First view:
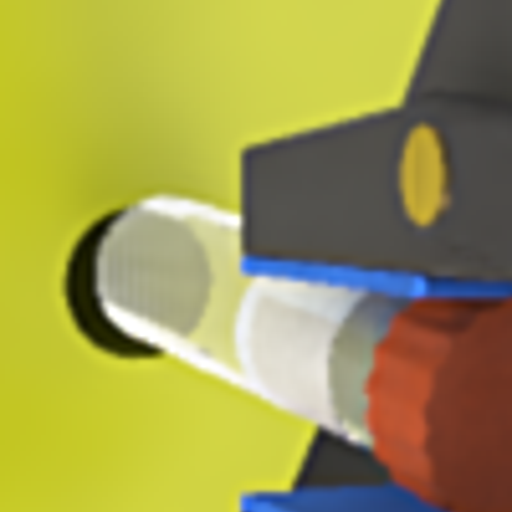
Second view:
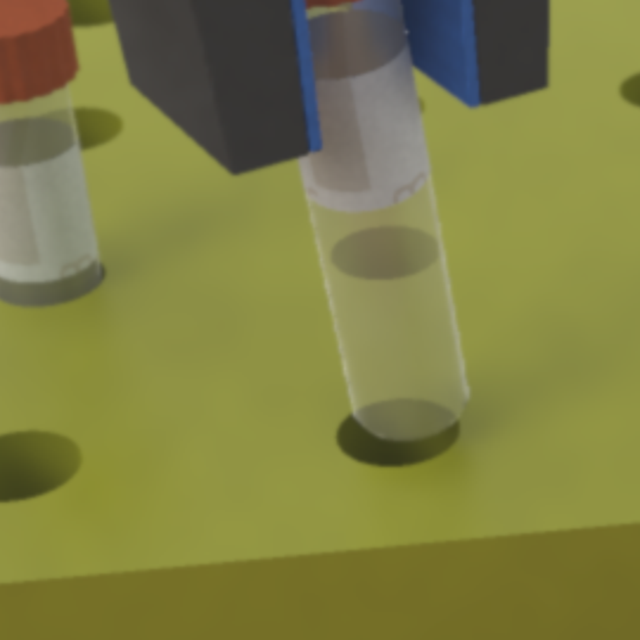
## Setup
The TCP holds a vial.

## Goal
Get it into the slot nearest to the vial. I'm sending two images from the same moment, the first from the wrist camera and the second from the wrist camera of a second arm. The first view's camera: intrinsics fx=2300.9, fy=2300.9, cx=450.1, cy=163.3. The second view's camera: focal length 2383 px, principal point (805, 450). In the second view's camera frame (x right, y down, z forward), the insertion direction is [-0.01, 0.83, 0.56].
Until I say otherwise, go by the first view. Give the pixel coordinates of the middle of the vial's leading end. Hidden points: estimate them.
(159, 267)

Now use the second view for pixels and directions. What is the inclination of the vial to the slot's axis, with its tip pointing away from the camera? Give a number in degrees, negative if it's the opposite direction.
6

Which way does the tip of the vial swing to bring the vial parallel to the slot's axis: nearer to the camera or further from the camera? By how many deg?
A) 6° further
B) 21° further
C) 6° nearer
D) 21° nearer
C

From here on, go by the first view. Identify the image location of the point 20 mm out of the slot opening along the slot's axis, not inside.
(229, 296)

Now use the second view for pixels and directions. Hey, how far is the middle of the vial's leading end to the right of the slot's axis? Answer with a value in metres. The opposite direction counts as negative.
0.002

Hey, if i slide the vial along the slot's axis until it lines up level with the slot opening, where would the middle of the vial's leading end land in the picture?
(414, 431)

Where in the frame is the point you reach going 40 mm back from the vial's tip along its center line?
(340, 40)

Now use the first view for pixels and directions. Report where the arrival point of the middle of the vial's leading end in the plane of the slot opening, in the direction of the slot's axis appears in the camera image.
(148, 265)

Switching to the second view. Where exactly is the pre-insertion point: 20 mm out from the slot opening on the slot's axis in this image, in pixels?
(379, 247)

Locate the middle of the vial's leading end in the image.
(412, 407)

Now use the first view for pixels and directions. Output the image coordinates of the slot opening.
(139, 283)

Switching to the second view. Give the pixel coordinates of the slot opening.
(398, 432)

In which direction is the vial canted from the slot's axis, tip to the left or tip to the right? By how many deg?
Right, 4°

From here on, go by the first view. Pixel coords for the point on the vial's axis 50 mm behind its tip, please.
(495, 400)

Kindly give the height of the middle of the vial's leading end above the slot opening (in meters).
0.003 m
